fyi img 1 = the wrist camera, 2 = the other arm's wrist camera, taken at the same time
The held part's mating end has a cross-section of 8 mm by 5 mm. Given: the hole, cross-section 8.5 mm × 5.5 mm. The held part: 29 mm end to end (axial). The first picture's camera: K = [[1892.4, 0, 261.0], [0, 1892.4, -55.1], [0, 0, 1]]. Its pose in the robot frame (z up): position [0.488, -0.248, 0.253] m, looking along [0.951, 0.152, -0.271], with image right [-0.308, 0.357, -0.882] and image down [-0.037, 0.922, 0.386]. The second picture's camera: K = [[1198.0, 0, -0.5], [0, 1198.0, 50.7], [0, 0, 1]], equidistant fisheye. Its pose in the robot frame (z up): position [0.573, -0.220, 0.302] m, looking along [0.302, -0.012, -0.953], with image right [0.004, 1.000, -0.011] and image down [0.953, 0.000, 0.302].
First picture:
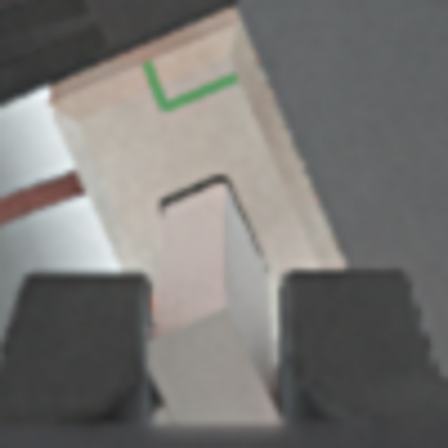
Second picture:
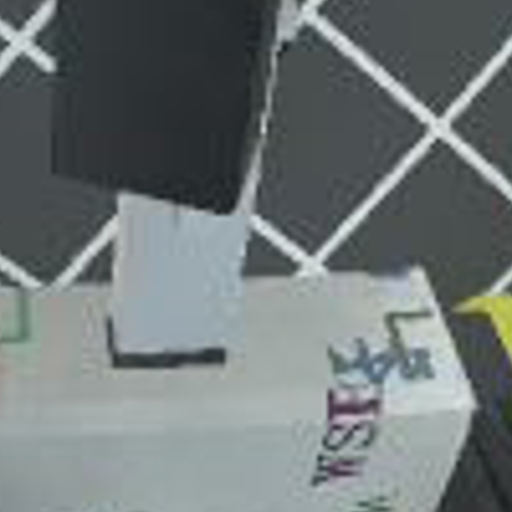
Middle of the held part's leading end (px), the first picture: (216, 243)
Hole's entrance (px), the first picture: (213, 238)
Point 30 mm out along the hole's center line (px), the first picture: (237, 391)
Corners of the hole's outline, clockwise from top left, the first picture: (155, 200), (225, 170), (271, 275), (201, 305)
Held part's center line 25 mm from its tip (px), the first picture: (216, 373)
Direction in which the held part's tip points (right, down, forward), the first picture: [-0.03, -0.15, 0.99]
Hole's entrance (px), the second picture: (166, 340)
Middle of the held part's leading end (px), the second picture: (168, 327)
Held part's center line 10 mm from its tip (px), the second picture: (181, 227)
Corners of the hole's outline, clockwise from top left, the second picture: (104, 315), (217, 311), (229, 364), (111, 370)
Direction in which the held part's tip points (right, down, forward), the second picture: [0.01, 0.82, 0.58]
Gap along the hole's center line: 1.2 mm
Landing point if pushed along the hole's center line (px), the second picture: (167, 338)
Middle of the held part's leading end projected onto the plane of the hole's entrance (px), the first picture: (215, 238)
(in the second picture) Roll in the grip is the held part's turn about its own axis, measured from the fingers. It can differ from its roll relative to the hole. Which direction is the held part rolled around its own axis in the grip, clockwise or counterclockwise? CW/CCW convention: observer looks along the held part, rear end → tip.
Counterclockwise
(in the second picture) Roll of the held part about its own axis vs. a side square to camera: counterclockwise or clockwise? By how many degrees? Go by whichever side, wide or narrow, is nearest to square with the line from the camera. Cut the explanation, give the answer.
Counterclockwise, 14°
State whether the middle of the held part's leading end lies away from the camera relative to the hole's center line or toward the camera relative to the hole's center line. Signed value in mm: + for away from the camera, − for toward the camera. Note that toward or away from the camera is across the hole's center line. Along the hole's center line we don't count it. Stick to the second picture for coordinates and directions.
0.1
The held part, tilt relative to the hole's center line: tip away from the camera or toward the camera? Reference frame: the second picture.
Away
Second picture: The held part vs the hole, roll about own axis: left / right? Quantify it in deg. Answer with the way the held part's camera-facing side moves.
Right, 1°
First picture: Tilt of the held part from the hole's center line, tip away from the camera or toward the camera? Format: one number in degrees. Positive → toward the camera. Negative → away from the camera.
0
